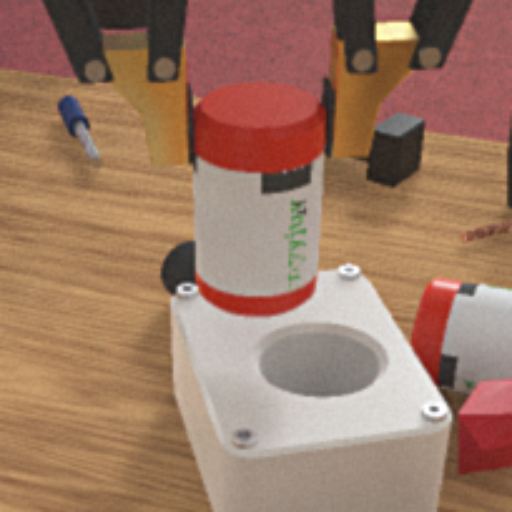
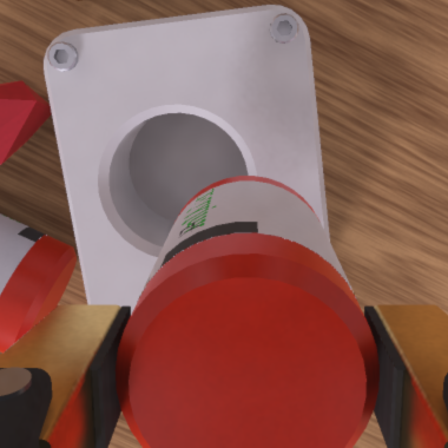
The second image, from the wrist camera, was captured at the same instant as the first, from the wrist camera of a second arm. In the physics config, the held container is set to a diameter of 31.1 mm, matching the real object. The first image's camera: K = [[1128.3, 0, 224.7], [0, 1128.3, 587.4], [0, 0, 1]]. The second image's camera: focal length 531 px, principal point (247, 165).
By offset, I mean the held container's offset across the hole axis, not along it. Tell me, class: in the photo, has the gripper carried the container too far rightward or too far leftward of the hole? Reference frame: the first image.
It has carried it too far leftward.
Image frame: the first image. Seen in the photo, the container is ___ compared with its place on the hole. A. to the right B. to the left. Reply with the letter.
B
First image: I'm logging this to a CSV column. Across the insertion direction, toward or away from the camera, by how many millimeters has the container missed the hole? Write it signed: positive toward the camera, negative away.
-7.4
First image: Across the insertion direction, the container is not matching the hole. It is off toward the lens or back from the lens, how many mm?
Back from the lens, 7.4 mm.
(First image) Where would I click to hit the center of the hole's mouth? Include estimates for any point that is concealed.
(319, 358)
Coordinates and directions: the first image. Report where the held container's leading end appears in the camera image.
(256, 290)
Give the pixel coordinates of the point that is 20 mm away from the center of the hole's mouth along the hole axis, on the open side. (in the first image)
(323, 289)
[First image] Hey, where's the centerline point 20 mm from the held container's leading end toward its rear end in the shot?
(257, 217)
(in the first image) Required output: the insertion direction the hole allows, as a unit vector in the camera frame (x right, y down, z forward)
[0.01, 0.72, 0.69]
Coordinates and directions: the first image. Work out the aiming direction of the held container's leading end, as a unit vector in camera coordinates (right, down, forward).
[0.01, 0.72, 0.69]
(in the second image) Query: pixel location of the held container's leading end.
(247, 248)
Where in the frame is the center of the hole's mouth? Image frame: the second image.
(177, 184)
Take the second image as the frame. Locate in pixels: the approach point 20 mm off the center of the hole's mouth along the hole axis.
(163, 207)
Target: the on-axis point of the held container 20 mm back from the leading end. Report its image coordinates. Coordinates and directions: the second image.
(247, 289)
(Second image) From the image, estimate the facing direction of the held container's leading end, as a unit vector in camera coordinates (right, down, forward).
[0.00, -0.18, 0.98]
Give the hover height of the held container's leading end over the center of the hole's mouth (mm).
15.1
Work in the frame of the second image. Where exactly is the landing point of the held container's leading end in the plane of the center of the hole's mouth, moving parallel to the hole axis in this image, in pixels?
(247, 226)
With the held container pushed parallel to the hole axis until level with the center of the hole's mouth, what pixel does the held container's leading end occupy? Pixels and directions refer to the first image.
(255, 341)
